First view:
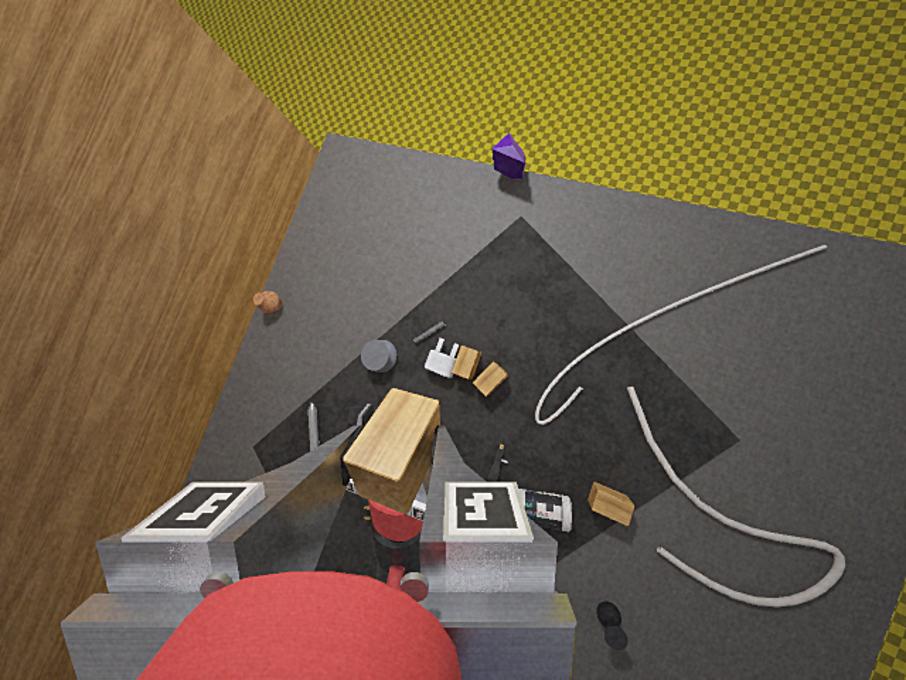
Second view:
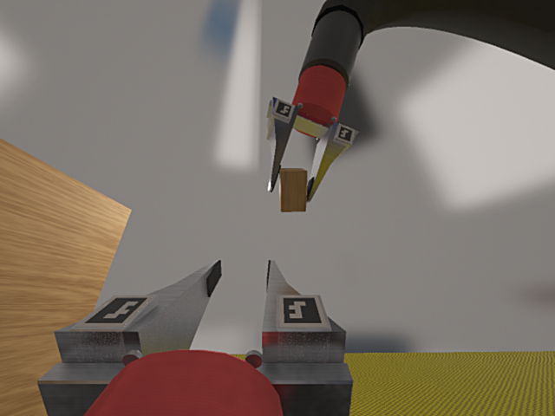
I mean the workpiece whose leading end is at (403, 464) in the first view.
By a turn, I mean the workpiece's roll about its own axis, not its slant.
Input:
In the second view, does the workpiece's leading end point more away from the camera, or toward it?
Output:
Toward
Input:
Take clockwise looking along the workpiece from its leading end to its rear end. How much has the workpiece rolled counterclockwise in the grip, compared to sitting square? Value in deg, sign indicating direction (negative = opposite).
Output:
+20
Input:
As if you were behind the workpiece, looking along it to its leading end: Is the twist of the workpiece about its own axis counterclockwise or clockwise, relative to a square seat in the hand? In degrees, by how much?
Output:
Clockwise, 20 degrees
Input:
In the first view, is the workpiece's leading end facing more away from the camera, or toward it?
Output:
Away
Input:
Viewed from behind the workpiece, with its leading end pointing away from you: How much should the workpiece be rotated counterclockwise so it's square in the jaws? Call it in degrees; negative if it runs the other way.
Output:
+20
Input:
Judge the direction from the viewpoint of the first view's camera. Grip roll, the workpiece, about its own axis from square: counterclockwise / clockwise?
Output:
Clockwise
